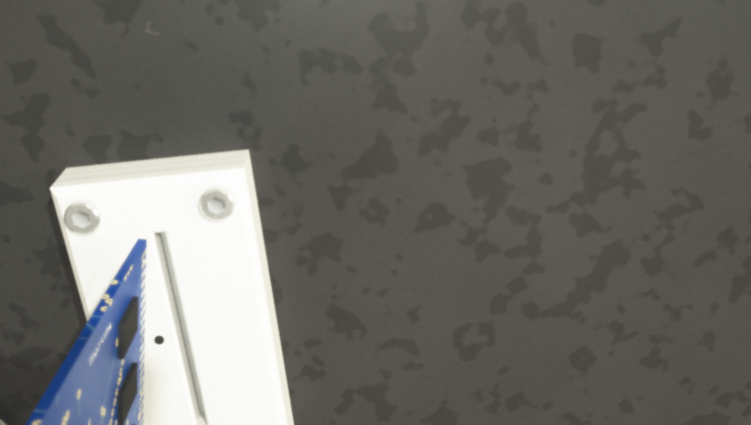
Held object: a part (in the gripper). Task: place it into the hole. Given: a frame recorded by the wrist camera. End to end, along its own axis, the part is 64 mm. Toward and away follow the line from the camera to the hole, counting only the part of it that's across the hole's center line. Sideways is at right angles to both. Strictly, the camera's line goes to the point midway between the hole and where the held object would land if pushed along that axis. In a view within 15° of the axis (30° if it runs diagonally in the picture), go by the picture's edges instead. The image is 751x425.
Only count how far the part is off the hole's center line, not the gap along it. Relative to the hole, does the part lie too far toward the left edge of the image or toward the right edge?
It lies too far toward the left edge.
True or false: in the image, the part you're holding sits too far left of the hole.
True
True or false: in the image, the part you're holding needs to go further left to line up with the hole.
False
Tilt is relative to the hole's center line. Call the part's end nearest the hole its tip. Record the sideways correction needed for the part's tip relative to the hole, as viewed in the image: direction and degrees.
Left, 2°
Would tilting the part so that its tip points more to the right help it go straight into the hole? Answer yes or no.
no
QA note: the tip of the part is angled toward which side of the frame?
Right
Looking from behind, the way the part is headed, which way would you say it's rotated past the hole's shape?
Clockwise.
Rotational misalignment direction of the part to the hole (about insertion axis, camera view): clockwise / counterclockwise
clockwise
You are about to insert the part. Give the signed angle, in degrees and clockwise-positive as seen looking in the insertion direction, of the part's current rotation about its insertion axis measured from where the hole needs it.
+12°
